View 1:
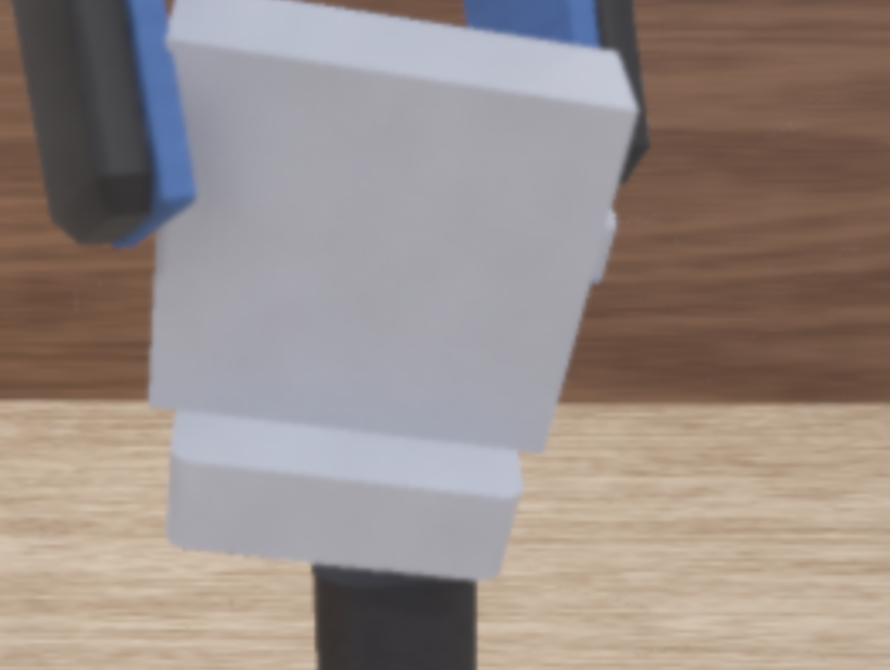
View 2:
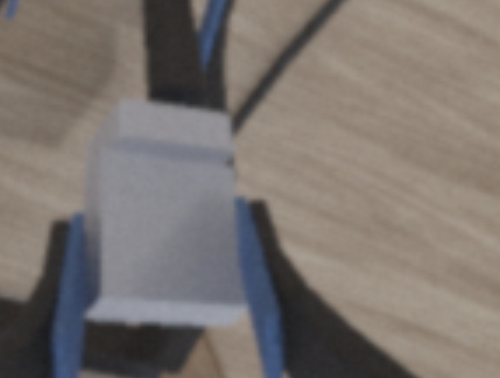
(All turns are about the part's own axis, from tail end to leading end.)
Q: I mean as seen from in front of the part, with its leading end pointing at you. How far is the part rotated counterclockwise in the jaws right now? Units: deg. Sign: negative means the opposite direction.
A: 24.4

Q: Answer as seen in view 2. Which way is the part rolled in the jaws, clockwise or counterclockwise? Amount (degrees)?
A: Clockwise, 24.4°
